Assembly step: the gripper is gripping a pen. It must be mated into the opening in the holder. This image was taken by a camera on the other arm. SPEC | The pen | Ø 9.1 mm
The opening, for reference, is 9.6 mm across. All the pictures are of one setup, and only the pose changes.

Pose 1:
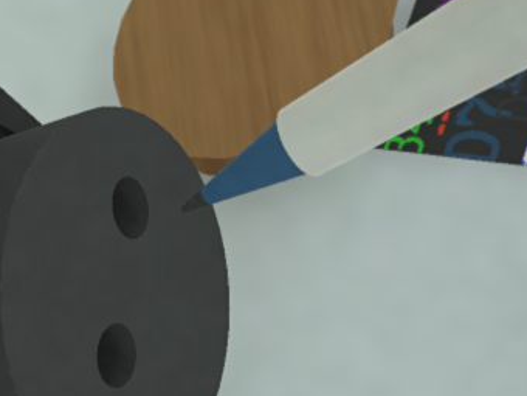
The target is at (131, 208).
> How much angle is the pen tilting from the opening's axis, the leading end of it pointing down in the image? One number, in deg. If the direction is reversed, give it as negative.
18.1
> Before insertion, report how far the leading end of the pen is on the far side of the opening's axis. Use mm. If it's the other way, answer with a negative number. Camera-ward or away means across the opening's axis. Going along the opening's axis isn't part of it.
1.0
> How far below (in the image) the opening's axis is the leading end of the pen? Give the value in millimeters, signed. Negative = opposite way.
1.5
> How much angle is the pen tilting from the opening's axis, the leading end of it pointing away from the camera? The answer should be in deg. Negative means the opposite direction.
5.5
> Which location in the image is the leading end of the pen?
(182, 210)

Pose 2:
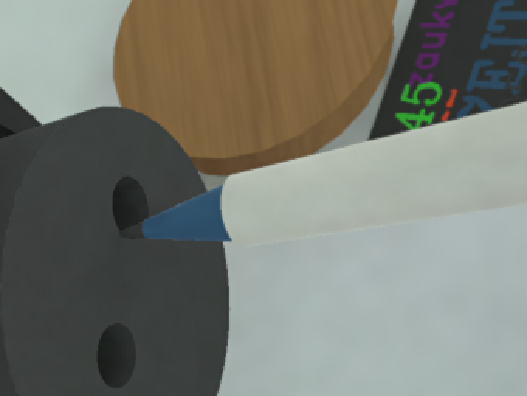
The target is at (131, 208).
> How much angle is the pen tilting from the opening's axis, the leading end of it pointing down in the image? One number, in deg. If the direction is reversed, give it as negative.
3.0
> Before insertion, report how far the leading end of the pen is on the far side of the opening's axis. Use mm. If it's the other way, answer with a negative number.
-3.6
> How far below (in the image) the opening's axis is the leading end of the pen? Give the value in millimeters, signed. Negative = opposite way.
3.7
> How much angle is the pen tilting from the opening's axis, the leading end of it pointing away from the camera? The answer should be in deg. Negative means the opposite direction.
1.8
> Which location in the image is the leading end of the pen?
(121, 234)

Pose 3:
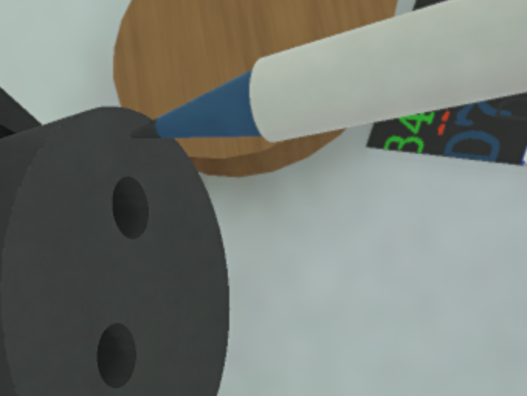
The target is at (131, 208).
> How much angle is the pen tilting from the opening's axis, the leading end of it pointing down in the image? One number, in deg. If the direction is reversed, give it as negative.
-1.0
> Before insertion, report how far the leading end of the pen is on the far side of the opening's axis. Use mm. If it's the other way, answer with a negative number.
-6.1
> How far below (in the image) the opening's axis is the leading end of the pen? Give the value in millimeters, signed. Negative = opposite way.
-10.0
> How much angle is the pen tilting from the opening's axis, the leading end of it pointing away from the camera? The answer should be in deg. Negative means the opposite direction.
2.5
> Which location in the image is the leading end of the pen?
(132, 134)

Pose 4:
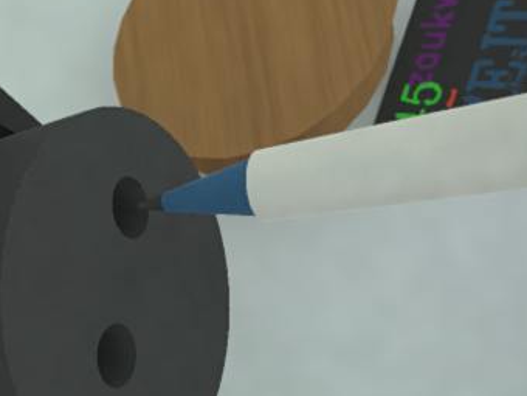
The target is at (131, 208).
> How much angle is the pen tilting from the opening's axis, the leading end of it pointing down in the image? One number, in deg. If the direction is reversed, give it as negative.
0.0
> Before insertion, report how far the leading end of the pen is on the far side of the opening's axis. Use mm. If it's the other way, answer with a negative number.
0.0
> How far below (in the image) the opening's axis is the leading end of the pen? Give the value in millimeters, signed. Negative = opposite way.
0.0
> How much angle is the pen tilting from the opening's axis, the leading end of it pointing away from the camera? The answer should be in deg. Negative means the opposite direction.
0.0
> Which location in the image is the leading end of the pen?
(139, 206)

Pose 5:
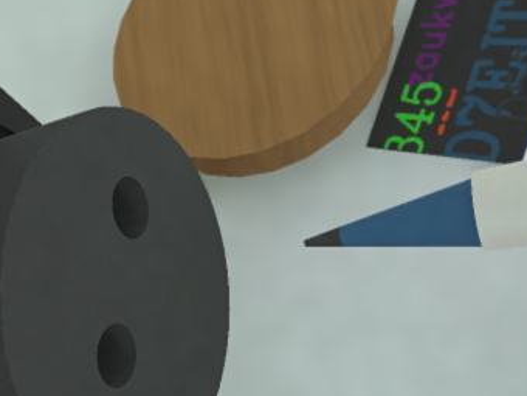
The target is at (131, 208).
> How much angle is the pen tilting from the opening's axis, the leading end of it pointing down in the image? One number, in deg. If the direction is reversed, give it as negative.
4.9
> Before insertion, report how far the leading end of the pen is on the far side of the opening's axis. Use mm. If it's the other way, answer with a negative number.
5.4
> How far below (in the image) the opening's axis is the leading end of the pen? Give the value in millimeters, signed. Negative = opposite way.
8.1
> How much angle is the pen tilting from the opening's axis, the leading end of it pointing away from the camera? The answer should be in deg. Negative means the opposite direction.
-1.5
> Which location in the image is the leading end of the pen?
(305, 243)

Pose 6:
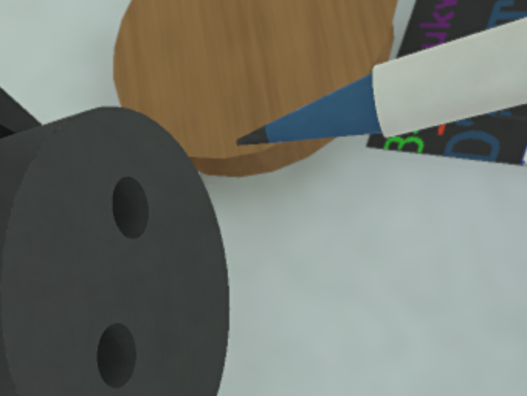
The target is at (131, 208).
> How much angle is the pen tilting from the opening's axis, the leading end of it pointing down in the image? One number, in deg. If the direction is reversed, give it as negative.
3.1
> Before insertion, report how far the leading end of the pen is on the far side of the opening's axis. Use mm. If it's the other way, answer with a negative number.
10.9
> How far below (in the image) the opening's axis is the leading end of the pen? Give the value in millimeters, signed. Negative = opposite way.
-6.4
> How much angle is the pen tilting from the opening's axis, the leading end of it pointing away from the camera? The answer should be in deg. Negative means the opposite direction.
-5.0
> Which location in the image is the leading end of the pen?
(237, 142)

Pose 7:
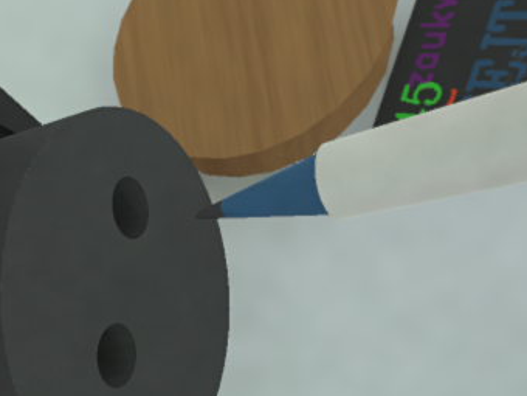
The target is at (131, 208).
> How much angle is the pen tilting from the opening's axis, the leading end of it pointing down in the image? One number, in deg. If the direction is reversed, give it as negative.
5.2
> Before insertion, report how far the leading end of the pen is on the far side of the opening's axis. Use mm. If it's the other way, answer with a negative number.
0.6
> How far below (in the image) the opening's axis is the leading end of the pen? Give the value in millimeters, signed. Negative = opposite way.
2.6
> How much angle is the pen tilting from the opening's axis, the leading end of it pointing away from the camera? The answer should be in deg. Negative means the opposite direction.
4.9
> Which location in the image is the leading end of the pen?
(197, 215)

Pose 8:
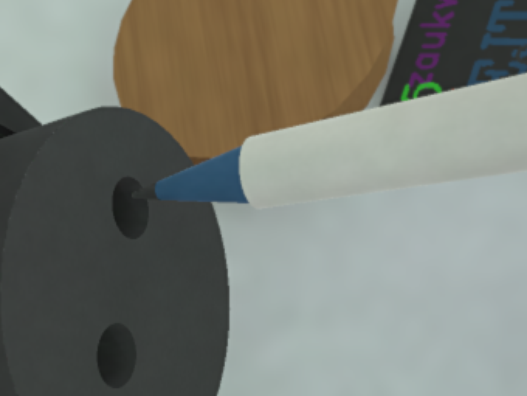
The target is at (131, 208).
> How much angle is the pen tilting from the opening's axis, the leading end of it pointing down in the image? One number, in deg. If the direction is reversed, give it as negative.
0.0
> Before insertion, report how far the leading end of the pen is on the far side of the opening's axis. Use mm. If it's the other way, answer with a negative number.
-0.7
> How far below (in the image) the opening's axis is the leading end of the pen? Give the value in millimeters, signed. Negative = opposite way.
-1.8
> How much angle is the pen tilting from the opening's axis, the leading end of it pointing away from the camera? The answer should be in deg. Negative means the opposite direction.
0.0
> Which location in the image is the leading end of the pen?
(133, 195)
